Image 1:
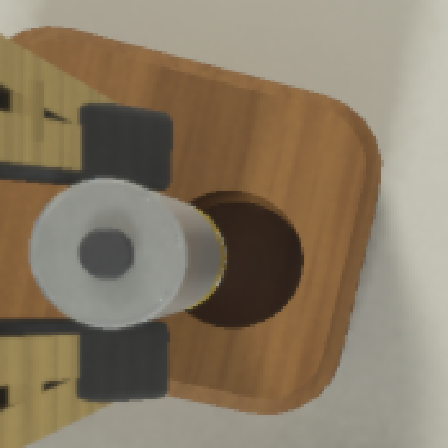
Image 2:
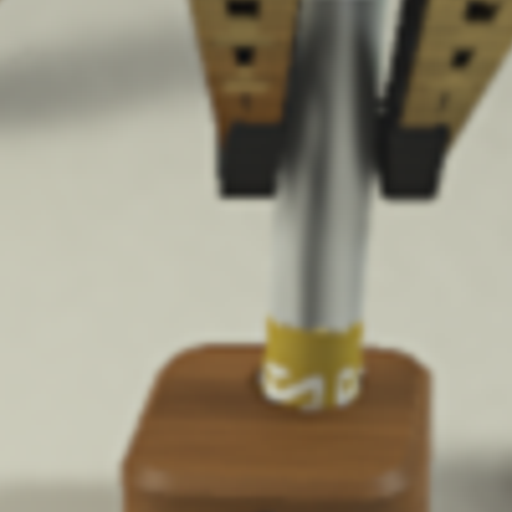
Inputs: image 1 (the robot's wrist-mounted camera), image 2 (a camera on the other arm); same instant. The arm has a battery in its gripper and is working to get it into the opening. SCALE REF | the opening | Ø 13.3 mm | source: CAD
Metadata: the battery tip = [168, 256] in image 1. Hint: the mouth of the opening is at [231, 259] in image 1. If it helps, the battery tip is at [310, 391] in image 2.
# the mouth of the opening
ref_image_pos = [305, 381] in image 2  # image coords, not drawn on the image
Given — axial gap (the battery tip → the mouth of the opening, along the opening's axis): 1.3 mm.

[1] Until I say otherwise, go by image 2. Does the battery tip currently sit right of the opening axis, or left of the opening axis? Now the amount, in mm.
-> Right, 0.6 mm
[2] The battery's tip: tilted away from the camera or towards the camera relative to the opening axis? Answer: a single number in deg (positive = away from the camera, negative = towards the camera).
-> -1
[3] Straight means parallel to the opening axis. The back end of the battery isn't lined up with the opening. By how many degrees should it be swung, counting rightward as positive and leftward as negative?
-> -4°
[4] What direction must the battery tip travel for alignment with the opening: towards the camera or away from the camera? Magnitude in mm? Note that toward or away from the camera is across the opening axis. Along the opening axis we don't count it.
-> Away, 5.6 mm
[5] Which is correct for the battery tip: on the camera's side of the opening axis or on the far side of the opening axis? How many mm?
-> Camera's side, 5.6 mm
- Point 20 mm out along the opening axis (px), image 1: [216, 243]
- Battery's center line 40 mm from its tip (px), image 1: [115, 254]
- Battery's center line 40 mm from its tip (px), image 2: [334, 18]
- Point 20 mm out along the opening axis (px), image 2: [304, 208]
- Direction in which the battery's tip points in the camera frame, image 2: [-0.02, 0.83, 0.56]
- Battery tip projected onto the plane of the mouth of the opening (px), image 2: [310, 401]
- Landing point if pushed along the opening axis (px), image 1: [169, 257]
